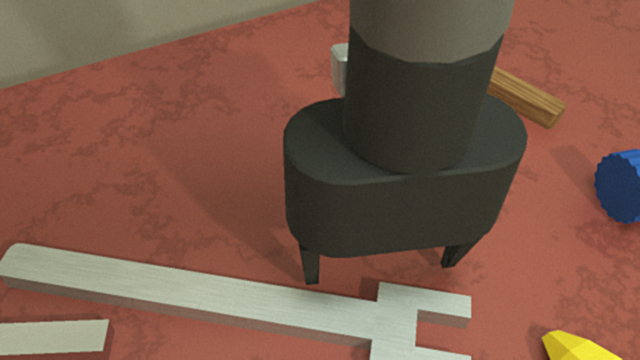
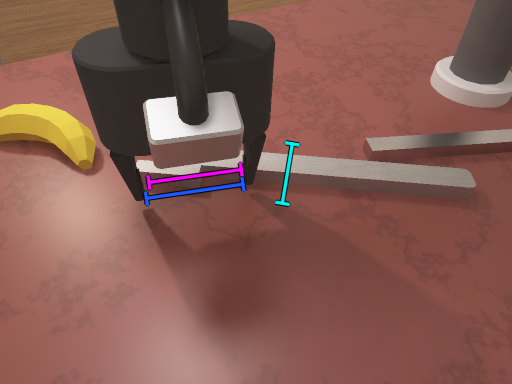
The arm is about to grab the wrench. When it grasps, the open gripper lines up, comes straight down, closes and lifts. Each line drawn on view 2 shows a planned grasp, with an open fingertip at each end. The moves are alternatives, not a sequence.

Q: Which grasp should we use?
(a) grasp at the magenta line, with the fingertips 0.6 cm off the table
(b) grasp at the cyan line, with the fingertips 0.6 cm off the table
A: (b)

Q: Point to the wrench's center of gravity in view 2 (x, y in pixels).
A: [288, 169]
